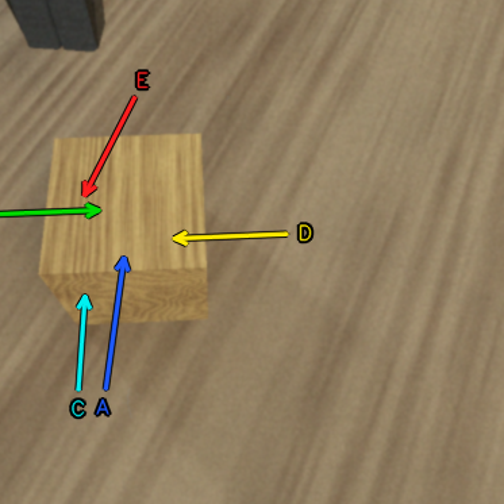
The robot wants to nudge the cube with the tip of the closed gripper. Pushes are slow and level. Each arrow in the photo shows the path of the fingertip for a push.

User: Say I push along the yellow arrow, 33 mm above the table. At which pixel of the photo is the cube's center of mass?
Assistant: (135, 234)

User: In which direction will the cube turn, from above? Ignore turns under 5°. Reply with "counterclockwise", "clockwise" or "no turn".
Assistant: clockwise
